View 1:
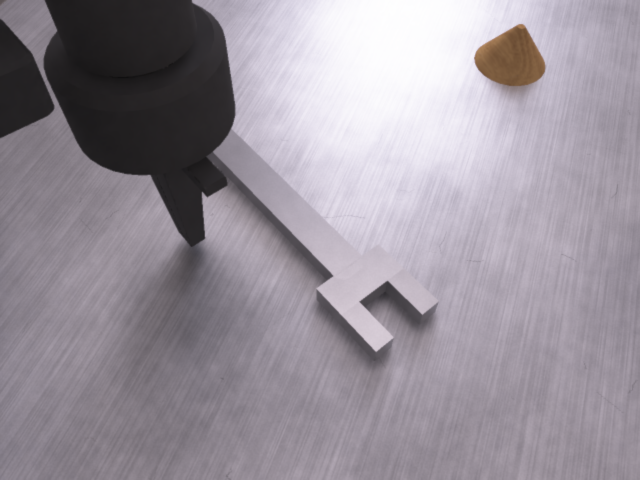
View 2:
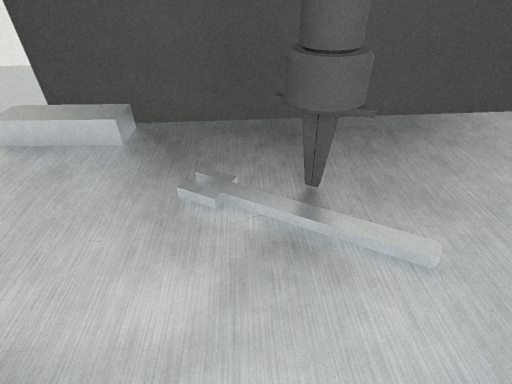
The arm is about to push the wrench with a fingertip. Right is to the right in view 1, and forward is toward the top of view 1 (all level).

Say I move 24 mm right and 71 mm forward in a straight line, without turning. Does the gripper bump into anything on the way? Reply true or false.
true
